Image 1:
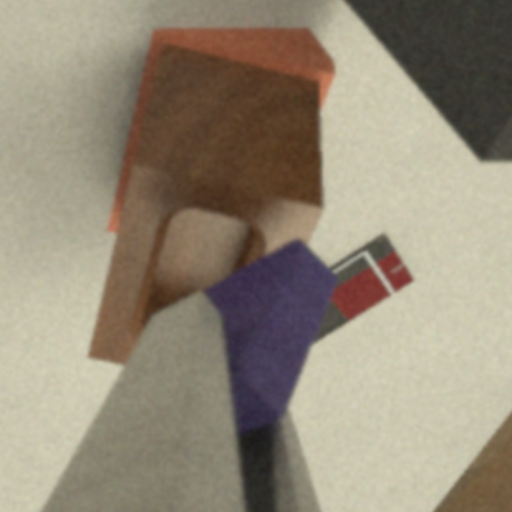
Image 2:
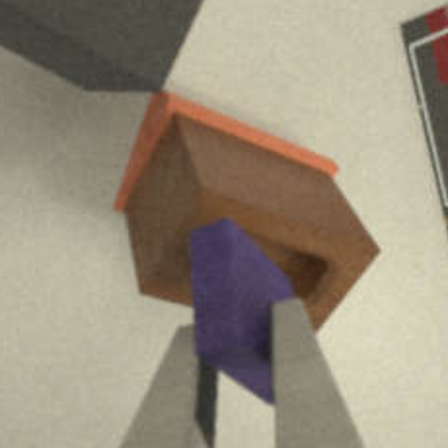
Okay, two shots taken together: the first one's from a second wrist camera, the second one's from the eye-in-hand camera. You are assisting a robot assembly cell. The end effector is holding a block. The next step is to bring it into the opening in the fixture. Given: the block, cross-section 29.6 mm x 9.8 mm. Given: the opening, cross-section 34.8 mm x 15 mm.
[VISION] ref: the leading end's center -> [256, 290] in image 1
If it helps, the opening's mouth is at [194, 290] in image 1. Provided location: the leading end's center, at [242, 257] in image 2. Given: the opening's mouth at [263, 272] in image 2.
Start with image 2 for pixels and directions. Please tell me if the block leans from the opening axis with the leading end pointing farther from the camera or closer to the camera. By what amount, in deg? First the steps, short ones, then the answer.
If it were straight, the block would be seen about 42° from end-on
It's seen about 55° from end-on
Its back end leans 55 - 42 = 13° farther from the camera, so its leading end points closer to the camera
Final answer: 13 degrees closer

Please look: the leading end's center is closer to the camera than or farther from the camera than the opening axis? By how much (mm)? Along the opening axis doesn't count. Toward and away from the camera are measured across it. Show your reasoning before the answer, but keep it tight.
Image 2: leading end at [242, 257], opening at [263, 272]
Image 1: leading end at [256, 290], opening at [194, 290]
Let g be the gap along the axis, d the offset away from image 2's camera, and s the offset to the right in image 2
s ≈ -3.2 mm
In image 2 it looks -4.7 mm out along the axis: 0.69 g + 0.72 d + 0.01 s = -4.7
In image 1 it looks 9.9 mm across the axis (right is positive): -0.77 d + 0.64 s = 9.9
Solving: g = 9.4 mm, d = -15.5 mm
Final answer: 15.5 mm closer

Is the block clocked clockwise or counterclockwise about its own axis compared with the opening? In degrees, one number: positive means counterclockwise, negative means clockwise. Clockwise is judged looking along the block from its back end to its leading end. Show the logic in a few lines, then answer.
Across its leading end, its midline runs from [225, 263] to [259, 250]
Matched to the opening, that would run from [232, 267] to [253, 246]
So it's rolled about 28° clockwise
Final answer: -28

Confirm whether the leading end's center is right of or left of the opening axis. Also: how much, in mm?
3.2 mm left

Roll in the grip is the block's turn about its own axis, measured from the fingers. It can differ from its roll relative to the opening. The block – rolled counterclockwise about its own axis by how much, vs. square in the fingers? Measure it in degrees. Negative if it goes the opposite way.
13

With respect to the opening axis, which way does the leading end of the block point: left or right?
right

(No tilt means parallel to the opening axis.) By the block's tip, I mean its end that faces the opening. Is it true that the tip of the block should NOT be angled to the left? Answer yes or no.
no

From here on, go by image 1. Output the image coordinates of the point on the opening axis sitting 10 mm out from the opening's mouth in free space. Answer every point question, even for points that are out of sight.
[188, 334]

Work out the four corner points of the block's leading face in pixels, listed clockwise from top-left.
[185, 303], [300, 237], [336, 276], [218, 336]

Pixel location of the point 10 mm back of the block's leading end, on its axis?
[234, 334]

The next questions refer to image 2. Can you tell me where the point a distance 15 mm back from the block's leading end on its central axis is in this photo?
[249, 318]

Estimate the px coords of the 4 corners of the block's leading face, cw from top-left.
[191, 231], [227, 216], [288, 280], [255, 291]

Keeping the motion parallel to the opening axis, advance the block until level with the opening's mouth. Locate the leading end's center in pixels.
[232, 230]

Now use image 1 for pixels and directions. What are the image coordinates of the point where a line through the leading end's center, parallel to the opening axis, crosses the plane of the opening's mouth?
[258, 248]
